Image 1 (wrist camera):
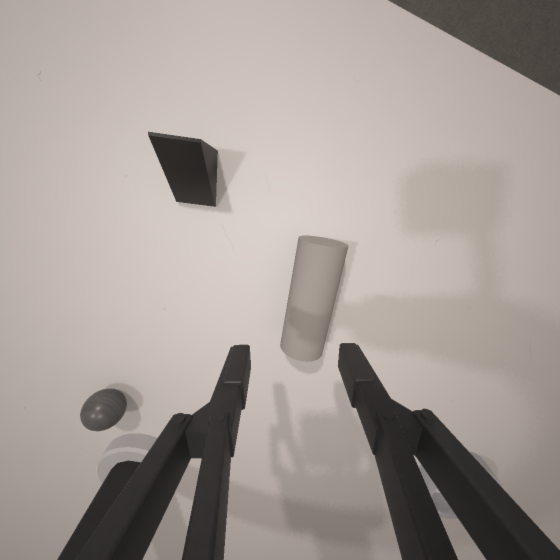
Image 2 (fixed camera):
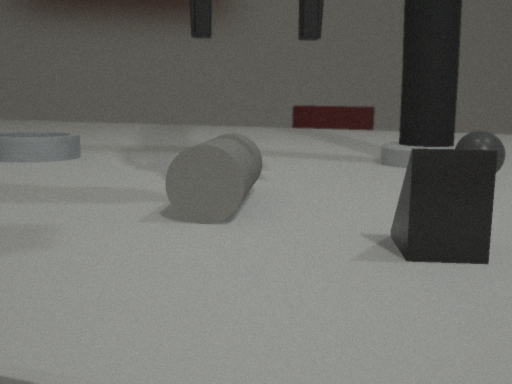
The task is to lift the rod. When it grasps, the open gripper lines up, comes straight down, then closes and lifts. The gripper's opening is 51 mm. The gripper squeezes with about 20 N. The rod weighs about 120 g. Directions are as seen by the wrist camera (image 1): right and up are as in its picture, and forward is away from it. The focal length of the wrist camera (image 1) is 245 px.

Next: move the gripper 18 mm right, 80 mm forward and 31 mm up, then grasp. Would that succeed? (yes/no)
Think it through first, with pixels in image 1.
Open fingertips: [280, 294] and [336, 293]
Their height above the table: 13 mm
Way in: clear.
The fingers overlap it by 28 mm from their tips.
Width at the pads: 42 mm
Once gripped, the pads press on it about 10° from head-on.
Weight: about 120 g
Center of mass: [311, 298], 1 mm horizontally from the middle of where it's gripped
The pads can hold that.
Answer: yes
